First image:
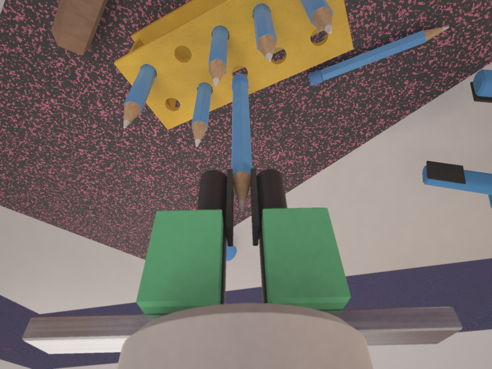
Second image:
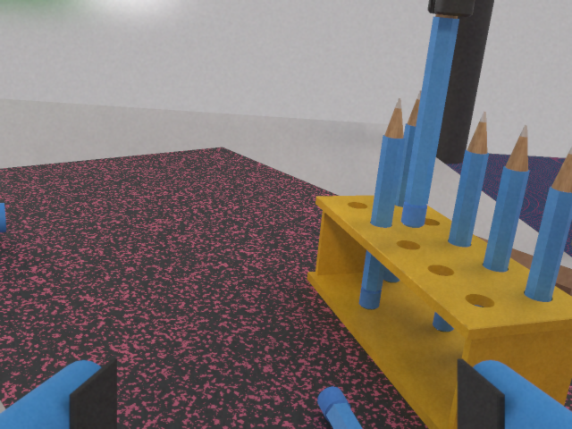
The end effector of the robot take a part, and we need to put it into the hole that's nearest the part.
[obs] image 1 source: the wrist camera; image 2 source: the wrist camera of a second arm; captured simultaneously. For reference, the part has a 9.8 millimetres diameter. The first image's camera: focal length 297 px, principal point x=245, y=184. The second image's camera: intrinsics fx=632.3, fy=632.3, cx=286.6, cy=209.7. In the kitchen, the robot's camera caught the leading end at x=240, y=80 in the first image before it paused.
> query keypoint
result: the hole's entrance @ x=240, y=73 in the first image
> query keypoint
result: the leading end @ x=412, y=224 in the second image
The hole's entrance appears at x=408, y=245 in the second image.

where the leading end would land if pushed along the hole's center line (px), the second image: x=408, y=245
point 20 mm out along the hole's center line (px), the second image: x=415, y=200
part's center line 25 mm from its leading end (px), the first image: x=240, y=102
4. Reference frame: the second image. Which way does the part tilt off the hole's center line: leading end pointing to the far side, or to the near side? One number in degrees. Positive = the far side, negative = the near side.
0.0
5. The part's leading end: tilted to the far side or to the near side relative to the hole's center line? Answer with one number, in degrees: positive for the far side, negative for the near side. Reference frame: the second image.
0.0
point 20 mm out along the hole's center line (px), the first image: x=240, y=89
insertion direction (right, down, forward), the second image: [-0.09, 0.94, 0.33]
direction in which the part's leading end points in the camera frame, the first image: [-0.02, -0.73, 0.68]
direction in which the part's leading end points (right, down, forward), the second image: [-0.09, 0.94, 0.33]
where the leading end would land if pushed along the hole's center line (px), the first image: x=240, y=73
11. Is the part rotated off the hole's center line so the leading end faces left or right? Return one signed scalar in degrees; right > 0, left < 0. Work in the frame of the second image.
0.1
